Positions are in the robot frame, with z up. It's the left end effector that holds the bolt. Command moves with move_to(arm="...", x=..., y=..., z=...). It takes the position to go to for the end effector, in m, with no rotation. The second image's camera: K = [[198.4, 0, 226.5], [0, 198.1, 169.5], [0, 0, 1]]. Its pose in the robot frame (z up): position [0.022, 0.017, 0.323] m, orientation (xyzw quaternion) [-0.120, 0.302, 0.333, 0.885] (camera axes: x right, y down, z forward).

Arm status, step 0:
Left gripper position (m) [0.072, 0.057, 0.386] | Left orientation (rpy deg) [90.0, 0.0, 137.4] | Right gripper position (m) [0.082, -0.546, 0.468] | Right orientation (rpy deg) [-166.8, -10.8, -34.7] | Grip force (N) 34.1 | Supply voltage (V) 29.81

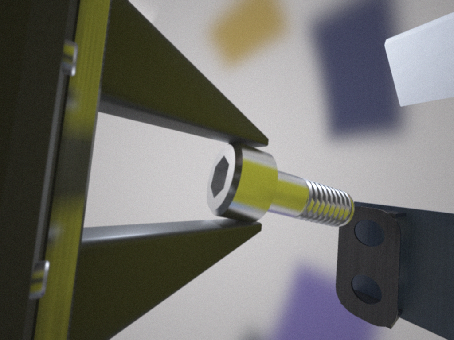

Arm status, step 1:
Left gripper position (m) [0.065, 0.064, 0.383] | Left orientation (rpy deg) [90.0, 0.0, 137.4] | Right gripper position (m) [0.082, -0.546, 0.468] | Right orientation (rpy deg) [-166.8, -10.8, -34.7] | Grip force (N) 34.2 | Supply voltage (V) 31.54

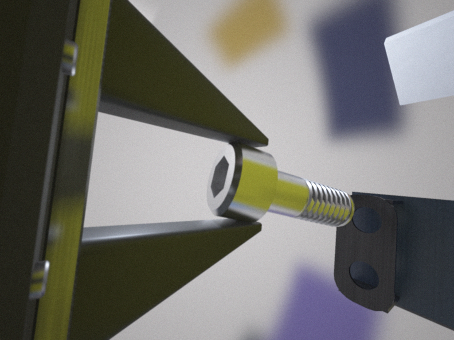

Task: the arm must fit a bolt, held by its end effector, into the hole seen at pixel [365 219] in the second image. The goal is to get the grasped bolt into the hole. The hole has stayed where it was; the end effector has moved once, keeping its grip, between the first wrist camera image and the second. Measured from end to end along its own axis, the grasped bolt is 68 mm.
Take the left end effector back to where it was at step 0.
move_to(arm="left", x=0.072, y=0.057, z=0.386)
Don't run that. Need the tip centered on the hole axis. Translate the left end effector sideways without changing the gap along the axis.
move_to(arm="left", x=0.056, y=0.072, z=0.393)
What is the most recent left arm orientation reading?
[90.0, 0.0, 137.4]
